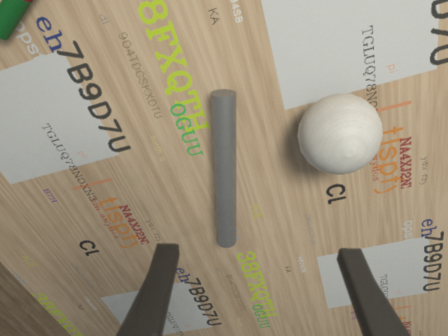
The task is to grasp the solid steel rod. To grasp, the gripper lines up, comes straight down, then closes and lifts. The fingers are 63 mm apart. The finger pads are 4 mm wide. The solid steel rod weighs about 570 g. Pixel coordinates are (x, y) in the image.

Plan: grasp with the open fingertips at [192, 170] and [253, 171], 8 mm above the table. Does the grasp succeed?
Yes
